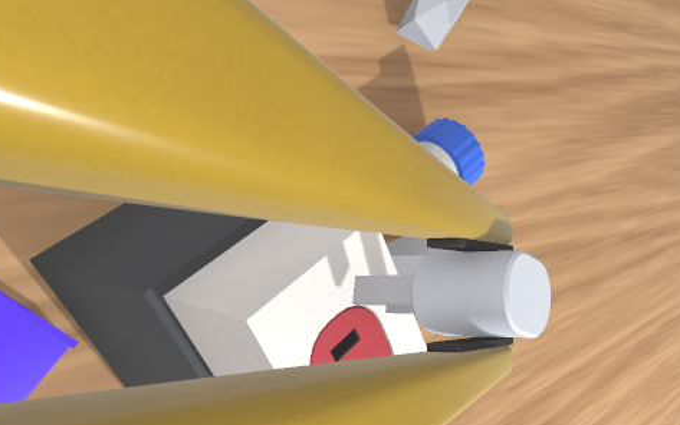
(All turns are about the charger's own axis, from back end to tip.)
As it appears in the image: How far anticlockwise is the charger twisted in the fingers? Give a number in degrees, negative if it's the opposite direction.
-10
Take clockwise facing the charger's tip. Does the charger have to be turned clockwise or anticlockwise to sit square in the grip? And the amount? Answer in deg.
clockwise, 10°
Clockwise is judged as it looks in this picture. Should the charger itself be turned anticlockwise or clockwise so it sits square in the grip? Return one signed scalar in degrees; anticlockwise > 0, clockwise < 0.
10
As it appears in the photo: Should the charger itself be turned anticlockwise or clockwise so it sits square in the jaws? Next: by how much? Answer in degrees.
anticlockwise, 10°
